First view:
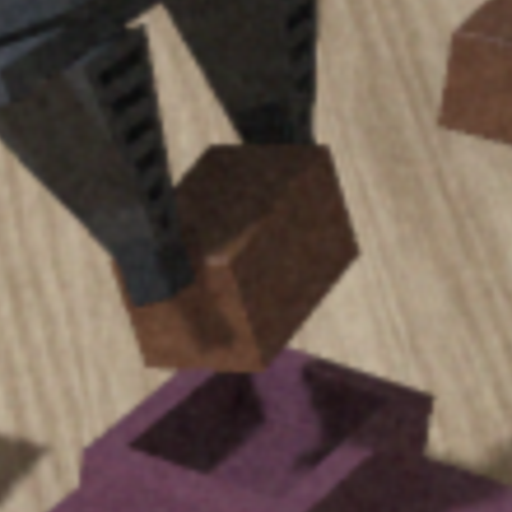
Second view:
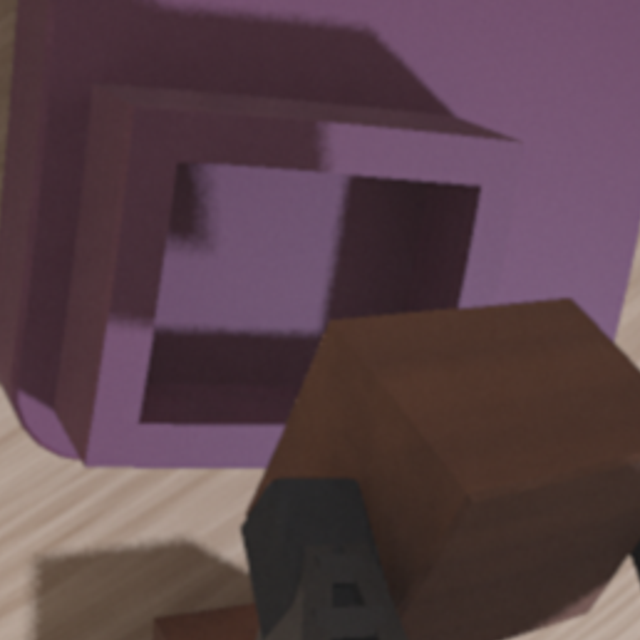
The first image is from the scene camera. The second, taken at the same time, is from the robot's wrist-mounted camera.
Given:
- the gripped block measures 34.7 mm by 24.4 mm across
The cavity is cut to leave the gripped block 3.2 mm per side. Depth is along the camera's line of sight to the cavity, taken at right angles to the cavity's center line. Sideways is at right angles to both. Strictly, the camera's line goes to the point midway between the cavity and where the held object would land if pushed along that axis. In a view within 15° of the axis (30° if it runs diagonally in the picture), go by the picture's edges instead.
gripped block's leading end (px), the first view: [253, 313]
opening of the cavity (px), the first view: [259, 422]
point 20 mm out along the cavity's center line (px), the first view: [271, 324]
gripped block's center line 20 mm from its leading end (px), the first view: [223, 216]
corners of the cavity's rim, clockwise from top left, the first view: [125, 446], [242, 349], [391, 399], [278, 500]
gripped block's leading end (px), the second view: [413, 401]
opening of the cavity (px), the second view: [318, 303]
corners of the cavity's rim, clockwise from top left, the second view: [176, 161], [481, 185], [431, 425], [137, 424]
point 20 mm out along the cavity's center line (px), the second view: [398, 367]
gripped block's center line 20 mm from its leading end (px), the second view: [521, 540]
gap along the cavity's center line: 22.0 mm
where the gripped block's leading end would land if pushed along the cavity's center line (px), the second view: [325, 327]
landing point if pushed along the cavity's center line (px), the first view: [241, 421]
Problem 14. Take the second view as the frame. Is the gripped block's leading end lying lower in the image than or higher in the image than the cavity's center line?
lower
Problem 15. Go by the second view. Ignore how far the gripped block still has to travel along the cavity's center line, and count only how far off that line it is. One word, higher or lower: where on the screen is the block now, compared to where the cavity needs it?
lower
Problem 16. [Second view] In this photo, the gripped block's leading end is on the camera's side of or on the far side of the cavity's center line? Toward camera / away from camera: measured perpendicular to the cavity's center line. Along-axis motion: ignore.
far side
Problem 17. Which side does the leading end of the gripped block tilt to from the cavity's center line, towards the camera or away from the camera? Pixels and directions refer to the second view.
towards
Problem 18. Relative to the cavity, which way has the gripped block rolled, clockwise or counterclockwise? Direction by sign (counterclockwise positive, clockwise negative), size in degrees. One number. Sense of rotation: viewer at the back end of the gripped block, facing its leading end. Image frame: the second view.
0
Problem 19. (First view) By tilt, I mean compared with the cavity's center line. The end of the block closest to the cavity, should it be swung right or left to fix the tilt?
It should be swung left.
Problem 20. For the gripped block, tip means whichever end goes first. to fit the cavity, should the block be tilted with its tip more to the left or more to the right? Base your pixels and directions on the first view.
left
